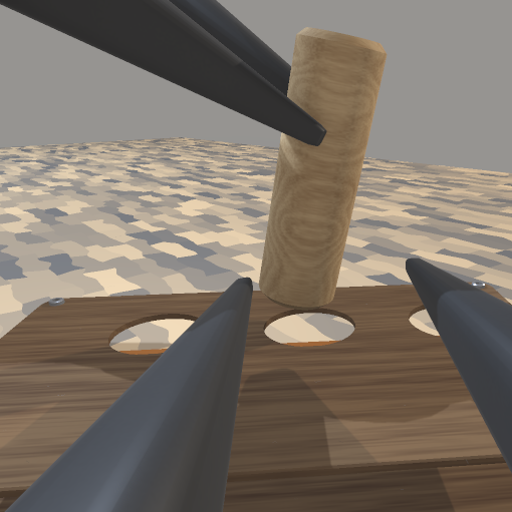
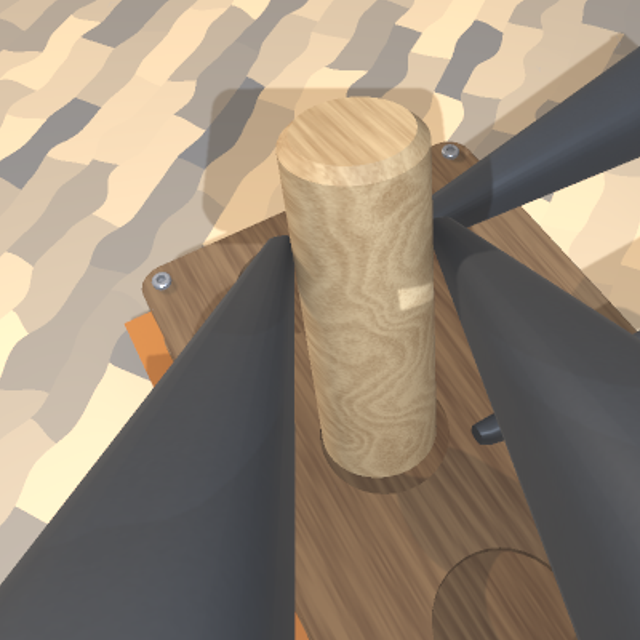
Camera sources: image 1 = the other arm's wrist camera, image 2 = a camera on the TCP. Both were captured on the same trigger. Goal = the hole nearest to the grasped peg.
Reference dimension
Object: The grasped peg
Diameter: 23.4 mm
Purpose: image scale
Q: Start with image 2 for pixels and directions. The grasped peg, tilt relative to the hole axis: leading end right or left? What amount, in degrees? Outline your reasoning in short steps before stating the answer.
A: Leading end at (379, 434)
50 mm back along its center line: (363, 249)
If it were straight, that would be at (372, 297)
The difference has a component of 7.6 px left
At about 6.16 px/mm, that's 7.6 / 6.16 = 1.2 mm
Its upper end leans asin(1.2 / 50) = 1° that way, so its leading end points right
=> Right, 1°
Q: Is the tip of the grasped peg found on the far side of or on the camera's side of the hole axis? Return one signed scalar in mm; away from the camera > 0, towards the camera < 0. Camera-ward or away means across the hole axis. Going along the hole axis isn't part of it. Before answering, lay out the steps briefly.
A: Image 2: leading end at (379, 434), hole at (384, 431)
Image 1: leading end at (295, 294), hole at (309, 325)
Let g be the gap along the axis, d the offset away from image 2's camera, and s the offset to the right in image 2
s ≈ -1.0 mm
In image 2 it looks -0.6 mm out along the axis: 0.43 g + 0.9 d + 0.01 s = -0.6
In image 1 it looks 9.6 mm out along the axis: 0.91 g - 0.19 d - 0.38 s = 9.6
Solving: g = 9.1 mm, d = -5.0 mm
=> -5.0
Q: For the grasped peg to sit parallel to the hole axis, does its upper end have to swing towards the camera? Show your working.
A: If it were straight, the grasped peg would be seen about 25° from end-on
It's seen about 37° from end-on
Its upper end leans 37 - 25 = 12° away from the camera, so its leading end points towards the camera
=> Yes
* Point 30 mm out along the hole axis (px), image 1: (306, 231)
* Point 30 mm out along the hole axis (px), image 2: (381, 362)
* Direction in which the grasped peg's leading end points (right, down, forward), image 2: [0.06, 0.76, 0.64]
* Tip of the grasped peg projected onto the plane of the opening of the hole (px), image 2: (380, 453)
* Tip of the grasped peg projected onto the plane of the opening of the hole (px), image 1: (296, 321)
